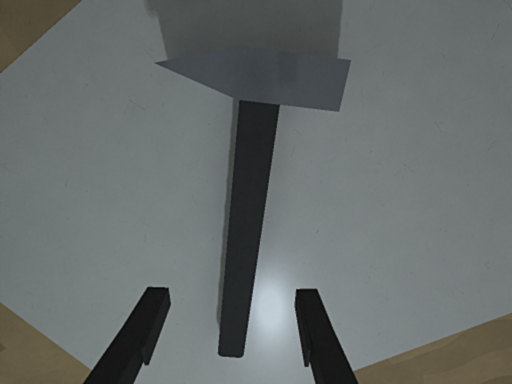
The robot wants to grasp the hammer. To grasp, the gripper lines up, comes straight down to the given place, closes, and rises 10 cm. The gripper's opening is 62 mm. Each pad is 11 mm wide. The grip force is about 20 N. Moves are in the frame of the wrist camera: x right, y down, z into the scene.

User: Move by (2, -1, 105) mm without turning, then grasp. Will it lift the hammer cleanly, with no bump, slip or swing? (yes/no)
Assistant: no
